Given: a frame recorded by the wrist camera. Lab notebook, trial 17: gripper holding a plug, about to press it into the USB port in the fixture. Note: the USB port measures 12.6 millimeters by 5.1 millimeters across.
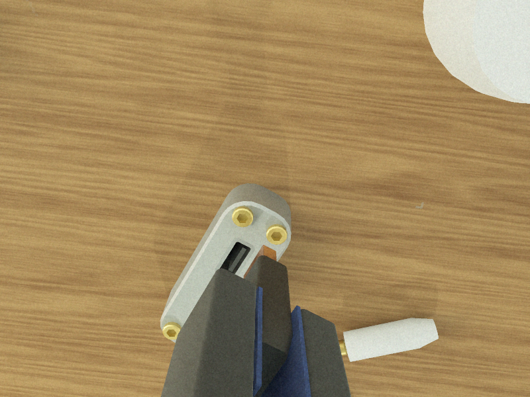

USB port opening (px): (234, 259)
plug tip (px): (259, 263)
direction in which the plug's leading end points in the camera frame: [0.00, -0.34, 0.94]
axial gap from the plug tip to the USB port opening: 7.7 mm
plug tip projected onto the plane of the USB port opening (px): (261, 250)

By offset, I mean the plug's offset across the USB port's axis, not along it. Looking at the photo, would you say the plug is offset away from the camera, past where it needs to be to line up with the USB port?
No

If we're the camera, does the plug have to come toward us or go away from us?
away from us

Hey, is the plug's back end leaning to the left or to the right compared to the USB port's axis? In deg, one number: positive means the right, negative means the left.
2

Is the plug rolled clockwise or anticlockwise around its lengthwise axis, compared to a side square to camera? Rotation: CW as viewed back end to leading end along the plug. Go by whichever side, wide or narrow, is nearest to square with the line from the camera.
clockwise

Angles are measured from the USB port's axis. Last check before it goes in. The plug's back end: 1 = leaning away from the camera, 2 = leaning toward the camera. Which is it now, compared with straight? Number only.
2

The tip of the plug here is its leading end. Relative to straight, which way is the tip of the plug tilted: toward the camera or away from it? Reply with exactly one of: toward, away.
away
